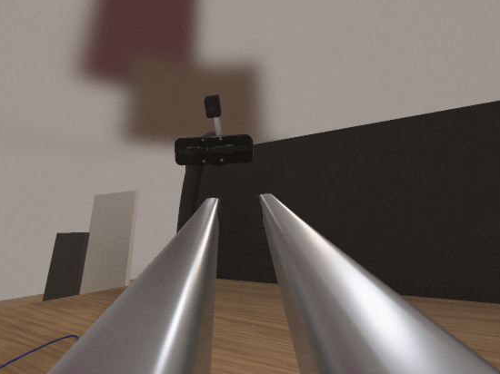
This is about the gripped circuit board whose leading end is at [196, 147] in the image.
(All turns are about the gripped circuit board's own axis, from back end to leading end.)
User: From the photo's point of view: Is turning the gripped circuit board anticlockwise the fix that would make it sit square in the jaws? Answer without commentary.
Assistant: yes
